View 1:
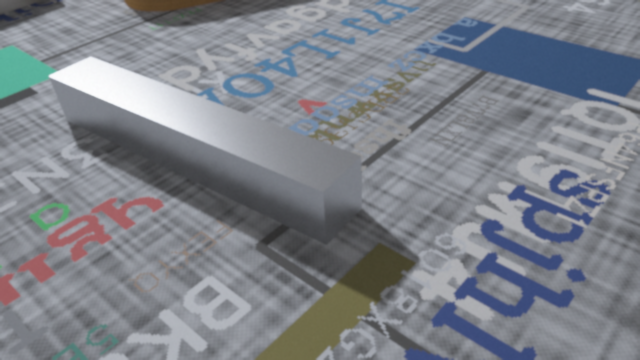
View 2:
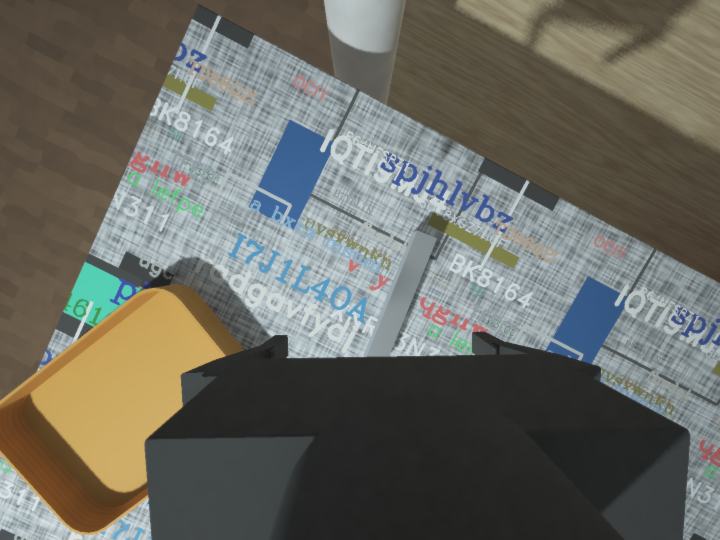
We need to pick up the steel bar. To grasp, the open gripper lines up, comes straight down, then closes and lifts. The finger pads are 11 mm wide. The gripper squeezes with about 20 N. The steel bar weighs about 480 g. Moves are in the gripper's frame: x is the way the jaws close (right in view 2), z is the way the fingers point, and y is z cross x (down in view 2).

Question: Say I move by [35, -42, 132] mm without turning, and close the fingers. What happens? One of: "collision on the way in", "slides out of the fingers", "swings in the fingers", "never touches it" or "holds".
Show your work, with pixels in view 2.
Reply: Open fingertips: [355, 257] and [451, 256]
Their height above the table: 8 mm
Way in: clear.
The fingers overlap it by 14 mm from their tips.
Width at the pads: 23 mm
Once gripped, the pads press on it about 15° from head-on.
Weight: about 480 g
Center of mass: [398, 299], 46 mm horizontally from the middle of where it's gripped
That's more twist than the pads can resist.
Answer: swings in the fingers

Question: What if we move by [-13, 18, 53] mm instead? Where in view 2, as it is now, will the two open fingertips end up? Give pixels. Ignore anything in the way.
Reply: [290, 343] and [422, 341]

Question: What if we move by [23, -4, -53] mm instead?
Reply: [315, 389] and [610, 385]

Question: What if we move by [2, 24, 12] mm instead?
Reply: [299, 377] and [466, 374]

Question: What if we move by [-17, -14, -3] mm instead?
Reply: [252, 321] and [441, 318]

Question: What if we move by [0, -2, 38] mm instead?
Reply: [303, 322] and [447, 320]

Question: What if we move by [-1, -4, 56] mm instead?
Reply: [307, 312] and [438, 310]

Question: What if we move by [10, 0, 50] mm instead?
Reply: [320, 320] and [455, 317]

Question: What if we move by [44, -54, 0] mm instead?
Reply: [370, 240] and [558, 237]
